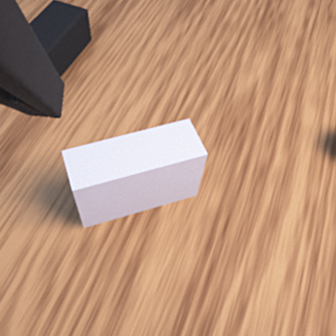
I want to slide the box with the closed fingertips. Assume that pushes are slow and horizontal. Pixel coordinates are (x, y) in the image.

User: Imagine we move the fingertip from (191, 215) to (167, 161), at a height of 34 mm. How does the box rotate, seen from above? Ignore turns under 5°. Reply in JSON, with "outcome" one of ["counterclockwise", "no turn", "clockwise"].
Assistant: {"outcome": "counterclockwise"}
